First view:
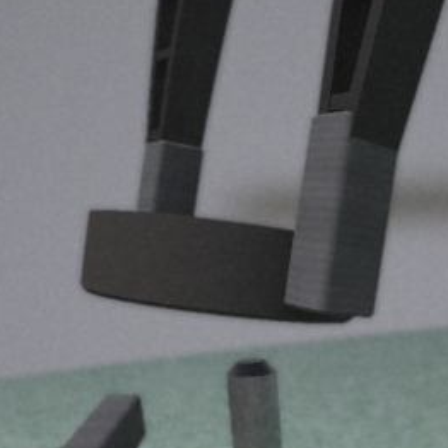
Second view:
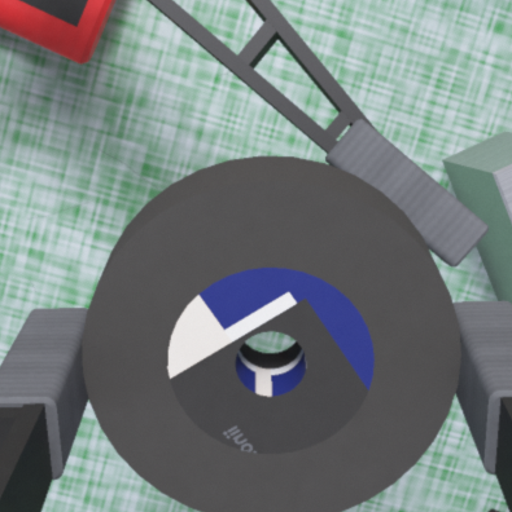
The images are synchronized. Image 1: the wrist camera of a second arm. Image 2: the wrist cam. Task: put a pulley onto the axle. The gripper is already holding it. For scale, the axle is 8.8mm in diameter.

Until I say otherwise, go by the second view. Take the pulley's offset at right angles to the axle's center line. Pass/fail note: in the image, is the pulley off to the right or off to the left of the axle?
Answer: Off to the right
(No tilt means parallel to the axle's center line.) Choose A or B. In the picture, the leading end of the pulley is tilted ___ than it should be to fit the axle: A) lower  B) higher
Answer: B
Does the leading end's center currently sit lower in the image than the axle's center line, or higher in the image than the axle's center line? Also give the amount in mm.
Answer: 2.3 mm higher
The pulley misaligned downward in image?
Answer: No
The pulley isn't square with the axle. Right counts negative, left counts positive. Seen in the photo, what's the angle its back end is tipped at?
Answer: 5°
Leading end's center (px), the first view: (216, 302)
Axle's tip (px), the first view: (250, 360)
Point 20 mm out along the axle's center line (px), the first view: (243, 242)
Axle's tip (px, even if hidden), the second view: (221, 324)
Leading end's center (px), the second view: (270, 323)
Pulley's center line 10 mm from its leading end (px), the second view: (270, 353)
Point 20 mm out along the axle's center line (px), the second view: (229, 359)
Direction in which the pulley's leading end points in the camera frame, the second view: [0.02, -0.37, 0.93]
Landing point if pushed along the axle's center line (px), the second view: (263, 308)
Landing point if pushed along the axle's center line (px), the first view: (221, 358)
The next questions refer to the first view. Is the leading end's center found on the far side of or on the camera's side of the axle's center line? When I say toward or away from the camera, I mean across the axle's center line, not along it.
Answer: Far side
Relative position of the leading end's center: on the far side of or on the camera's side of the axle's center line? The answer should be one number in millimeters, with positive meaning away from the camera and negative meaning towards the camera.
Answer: +4.2
